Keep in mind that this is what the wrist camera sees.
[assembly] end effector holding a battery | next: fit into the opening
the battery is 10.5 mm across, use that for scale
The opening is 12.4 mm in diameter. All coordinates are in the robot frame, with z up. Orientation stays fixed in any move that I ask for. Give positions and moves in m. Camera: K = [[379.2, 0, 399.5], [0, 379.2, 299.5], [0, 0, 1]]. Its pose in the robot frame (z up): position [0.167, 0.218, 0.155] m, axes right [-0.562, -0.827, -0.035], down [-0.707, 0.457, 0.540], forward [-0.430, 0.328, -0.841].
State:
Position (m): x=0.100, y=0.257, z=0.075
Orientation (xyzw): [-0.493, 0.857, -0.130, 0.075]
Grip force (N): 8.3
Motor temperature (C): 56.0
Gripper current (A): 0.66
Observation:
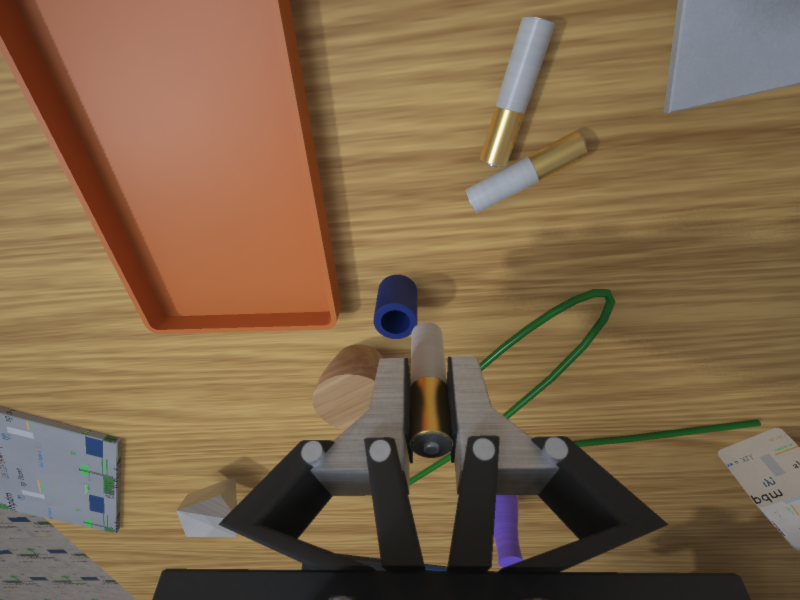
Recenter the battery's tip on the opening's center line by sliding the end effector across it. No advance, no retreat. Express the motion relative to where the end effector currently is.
x=-0.006, y=0.018, z=0.000
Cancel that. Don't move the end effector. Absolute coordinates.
x=0.100, y=0.257, z=0.075
